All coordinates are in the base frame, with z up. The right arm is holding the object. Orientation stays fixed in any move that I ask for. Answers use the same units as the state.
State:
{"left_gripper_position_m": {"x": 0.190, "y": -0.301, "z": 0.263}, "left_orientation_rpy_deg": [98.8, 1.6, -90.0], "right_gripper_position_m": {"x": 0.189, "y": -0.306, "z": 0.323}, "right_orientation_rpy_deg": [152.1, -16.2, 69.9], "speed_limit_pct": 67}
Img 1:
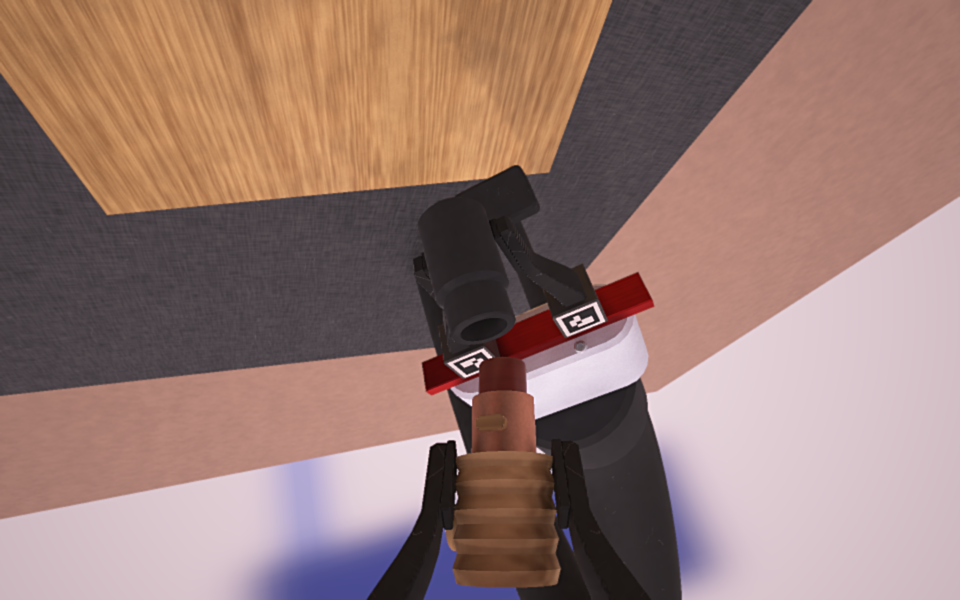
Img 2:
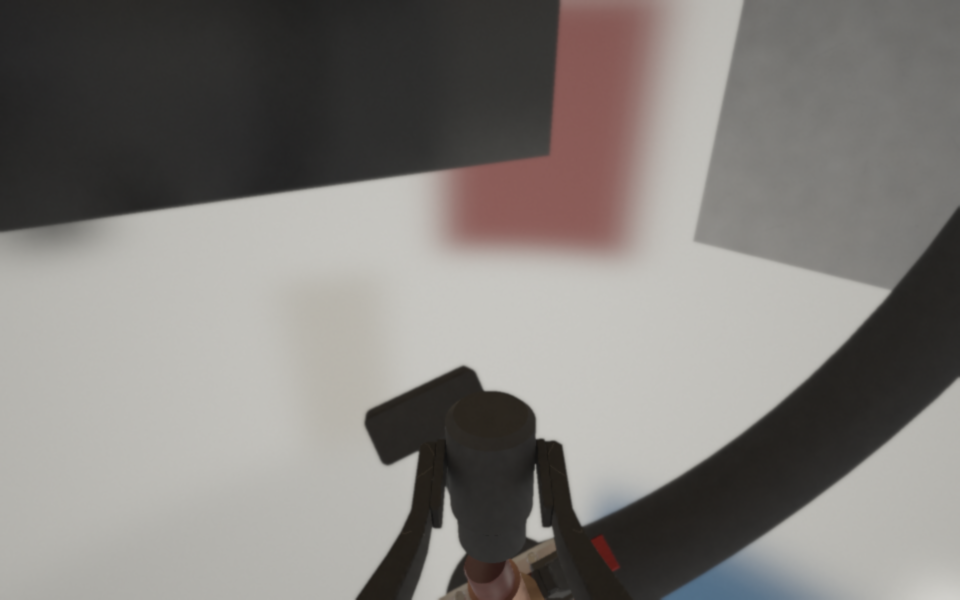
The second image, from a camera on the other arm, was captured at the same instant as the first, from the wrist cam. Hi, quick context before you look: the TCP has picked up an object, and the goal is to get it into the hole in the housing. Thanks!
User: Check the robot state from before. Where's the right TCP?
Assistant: {"x": 0.189, "y": -0.306, "z": 0.323}
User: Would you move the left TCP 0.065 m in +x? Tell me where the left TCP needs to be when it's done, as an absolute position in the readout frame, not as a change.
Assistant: {"x": 0.255, "y": -0.301, "z": 0.263}
